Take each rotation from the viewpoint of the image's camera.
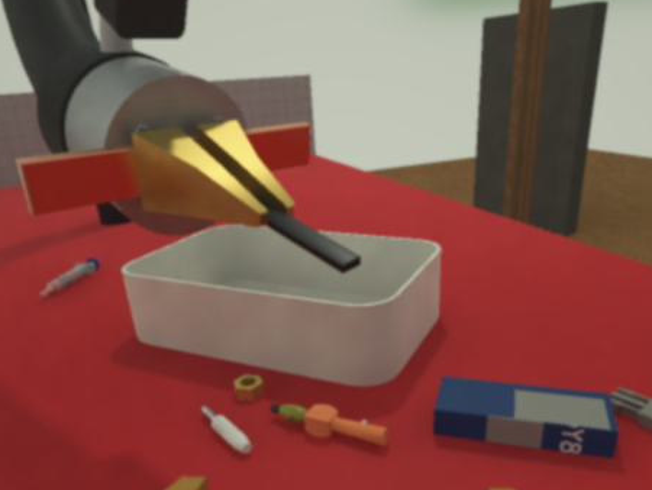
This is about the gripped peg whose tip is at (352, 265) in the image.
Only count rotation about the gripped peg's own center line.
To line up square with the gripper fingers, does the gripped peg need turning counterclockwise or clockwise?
clockwise
